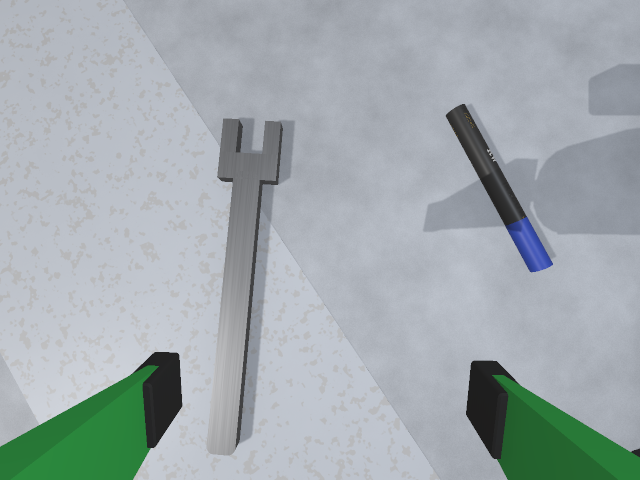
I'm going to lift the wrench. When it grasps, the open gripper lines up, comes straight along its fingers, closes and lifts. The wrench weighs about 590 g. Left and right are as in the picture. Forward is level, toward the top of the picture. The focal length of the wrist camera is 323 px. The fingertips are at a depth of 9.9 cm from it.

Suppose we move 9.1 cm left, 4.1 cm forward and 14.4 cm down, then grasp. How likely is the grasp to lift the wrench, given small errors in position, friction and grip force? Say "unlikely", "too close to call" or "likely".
too close to call
